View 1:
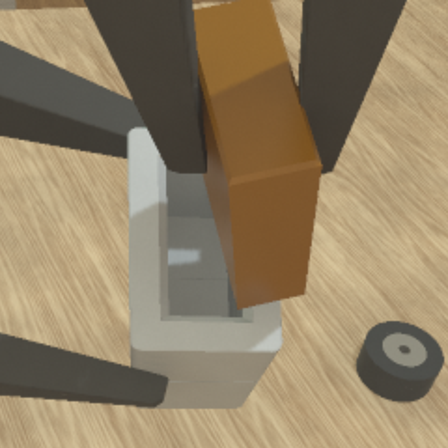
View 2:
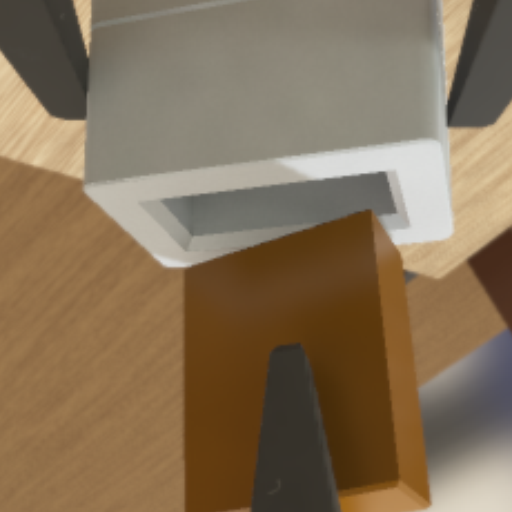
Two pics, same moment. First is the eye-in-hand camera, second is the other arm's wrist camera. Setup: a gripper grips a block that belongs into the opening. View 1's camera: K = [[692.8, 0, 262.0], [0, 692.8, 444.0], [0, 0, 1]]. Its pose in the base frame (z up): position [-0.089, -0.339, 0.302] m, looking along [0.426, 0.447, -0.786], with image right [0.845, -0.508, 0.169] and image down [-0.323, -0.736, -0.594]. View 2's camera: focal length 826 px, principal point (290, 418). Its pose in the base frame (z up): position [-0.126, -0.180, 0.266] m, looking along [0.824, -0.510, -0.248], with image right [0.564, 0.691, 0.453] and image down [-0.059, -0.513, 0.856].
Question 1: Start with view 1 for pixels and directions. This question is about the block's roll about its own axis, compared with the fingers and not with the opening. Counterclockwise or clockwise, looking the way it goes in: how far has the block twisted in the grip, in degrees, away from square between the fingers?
counterclockwise, 15 degrees
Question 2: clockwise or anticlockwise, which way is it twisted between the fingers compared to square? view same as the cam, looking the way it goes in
anticlockwise
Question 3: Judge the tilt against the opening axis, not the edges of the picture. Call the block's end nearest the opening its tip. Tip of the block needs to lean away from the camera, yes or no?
Yes
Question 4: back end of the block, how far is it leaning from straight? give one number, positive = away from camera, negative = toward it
+2°
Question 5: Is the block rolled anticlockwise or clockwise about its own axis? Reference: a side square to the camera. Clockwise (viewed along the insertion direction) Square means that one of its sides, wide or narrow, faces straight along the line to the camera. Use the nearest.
anticlockwise
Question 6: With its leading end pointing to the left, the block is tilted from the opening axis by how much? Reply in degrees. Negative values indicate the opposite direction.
-11
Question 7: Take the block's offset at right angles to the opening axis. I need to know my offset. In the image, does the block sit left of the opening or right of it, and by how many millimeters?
Right of it, 10.0 mm
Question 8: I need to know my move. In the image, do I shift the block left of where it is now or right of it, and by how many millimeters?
Left of it, 10.0 mm
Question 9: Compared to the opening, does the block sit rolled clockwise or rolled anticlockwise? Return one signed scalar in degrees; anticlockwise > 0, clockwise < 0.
11
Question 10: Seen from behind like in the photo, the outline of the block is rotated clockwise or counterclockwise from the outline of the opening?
counterclockwise
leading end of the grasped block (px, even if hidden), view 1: (252, 235)
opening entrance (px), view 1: (204, 237)
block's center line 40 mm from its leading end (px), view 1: (249, 103)
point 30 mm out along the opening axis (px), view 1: (220, 161)
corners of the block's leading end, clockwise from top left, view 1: (207, 180), (264, 168), (300, 293), (240, 307)
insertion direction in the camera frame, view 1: [-0.17, 0.17, 0.97]
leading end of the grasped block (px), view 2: (292, 258)
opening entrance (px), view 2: (279, 215)
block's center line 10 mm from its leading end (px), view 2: (295, 311)
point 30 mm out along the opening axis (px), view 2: (280, 403)
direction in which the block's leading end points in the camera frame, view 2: [-0.05, -0.93, 0.37]
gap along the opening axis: 3.0 mm
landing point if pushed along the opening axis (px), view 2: (292, 241)
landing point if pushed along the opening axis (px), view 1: (250, 242)
